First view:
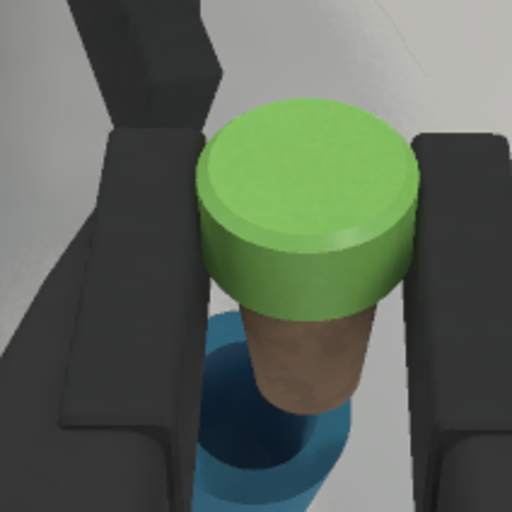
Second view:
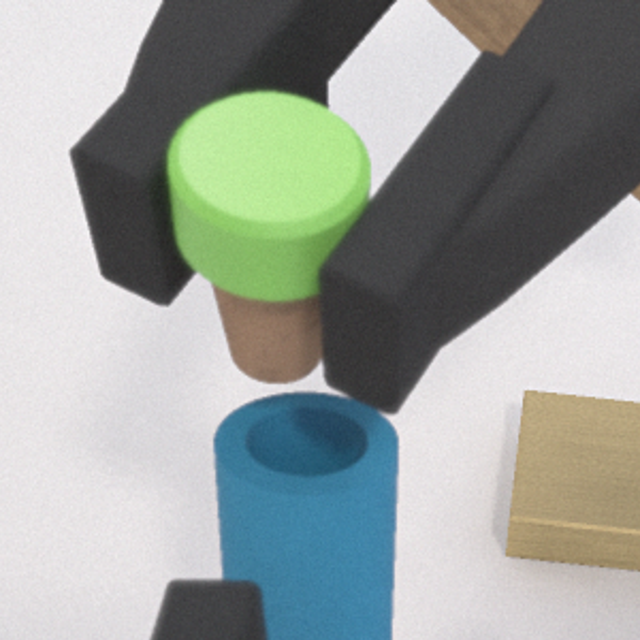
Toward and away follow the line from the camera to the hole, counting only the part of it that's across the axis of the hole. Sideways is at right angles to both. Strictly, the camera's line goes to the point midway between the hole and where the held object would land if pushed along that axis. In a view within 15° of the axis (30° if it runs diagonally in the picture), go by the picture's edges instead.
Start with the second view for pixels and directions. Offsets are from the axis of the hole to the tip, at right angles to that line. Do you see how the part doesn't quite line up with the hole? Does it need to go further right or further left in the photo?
It needs to go further right.

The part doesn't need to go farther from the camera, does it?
No, it doesn't.

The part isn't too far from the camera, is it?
Yes, it is.

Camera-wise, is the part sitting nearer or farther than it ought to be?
farther

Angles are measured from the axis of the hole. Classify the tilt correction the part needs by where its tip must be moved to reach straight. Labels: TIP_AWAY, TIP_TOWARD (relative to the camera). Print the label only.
TIP_TOWARD
